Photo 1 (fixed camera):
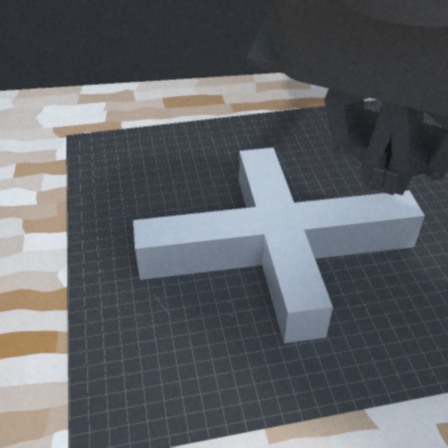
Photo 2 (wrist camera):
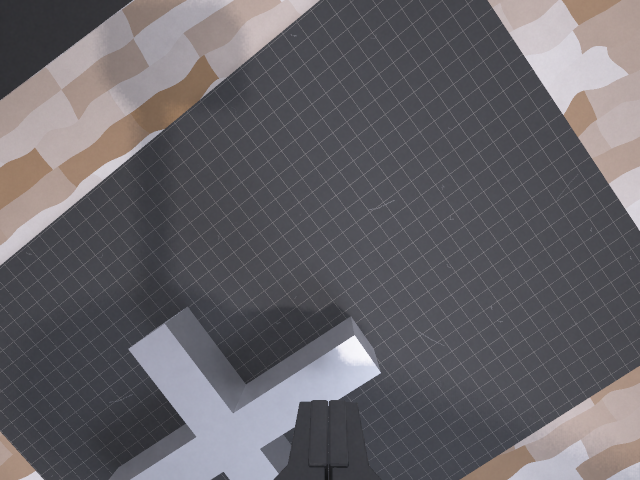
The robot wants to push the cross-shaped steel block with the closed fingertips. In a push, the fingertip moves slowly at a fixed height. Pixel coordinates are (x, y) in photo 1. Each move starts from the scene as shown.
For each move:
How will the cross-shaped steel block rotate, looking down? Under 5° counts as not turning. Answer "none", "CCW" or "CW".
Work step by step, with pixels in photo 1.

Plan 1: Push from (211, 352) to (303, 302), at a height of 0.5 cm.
Center of mass: (278, 234)
Looking along the push, its line passes 3.9 cm right of the center of mass.
Pushing on the right turns it counterclockwise.
Answer: CCW

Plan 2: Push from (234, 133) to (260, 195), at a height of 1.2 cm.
Center of mass: (278, 234)
Looking along the push, its line passes 0.1 cm right of the center of mass.
That leaves almost no lever to turn it.
Answer: none

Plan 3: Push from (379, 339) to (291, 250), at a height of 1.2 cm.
Center of mass: (278, 234)
Looking along the push, its line passes 0.1 cm left of the center of mass.
The fingertip meets that side 67° from head-on, so it slides along it, and the force ends up left of the center of mass.
That turns it clockwise.
Answer: CW

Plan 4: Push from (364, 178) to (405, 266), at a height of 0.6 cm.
Center of mass: (278, 234)
Looking along the push, its line passes 6.2 cm left of the center of mass.
Pushing on the left turns it clockwise.
Answer: CW

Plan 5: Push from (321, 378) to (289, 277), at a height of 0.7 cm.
Center of mass: (278, 234)
The line of the push goes through the center of mass.
That leaves almost no lever to turn it.
Answer: none

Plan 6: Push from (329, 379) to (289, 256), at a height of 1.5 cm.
Center of mass: (278, 234)
Looking along the push, its line passes 0.1 cm right of the center of mass.
That leaves almost no lever to turn it.
Answer: none

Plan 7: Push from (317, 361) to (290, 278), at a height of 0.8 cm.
Center of mass: (278, 234)
The line of the push goes through the center of mass.
That leaves almost no lever to turn it.
Answer: none

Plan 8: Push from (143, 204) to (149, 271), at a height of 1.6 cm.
Center of mass: (278, 234)
Looking along the push, its line passes 6.9 cm right of the center of mass.
Pushing on the right turns it counterclockwise.
Answer: CCW
